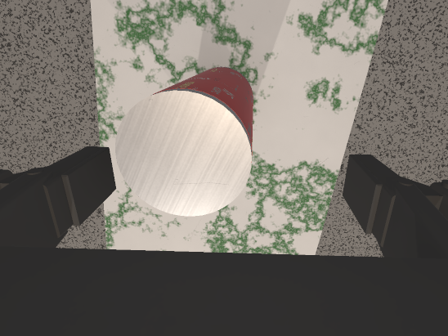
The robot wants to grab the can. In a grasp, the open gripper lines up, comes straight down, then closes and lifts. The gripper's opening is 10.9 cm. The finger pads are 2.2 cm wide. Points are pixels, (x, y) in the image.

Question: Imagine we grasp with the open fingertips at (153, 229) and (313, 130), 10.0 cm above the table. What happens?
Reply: It slips out as the fingers close.
